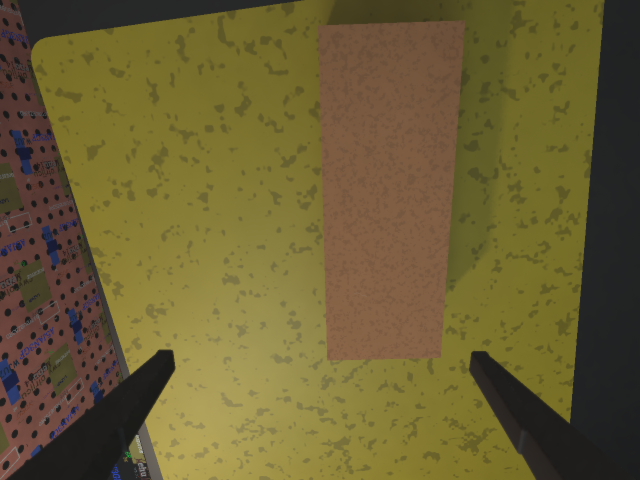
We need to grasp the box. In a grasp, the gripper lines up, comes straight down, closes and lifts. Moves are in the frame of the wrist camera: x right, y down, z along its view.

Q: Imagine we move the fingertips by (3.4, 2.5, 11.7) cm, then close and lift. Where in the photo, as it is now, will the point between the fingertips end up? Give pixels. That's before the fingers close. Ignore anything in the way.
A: (373, 341)

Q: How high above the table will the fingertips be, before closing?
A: 1.9 cm

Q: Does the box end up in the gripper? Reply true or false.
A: false

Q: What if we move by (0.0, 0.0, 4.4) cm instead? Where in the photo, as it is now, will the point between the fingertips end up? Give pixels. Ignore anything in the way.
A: (321, 329)

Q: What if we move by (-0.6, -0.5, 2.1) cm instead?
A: (306, 331)
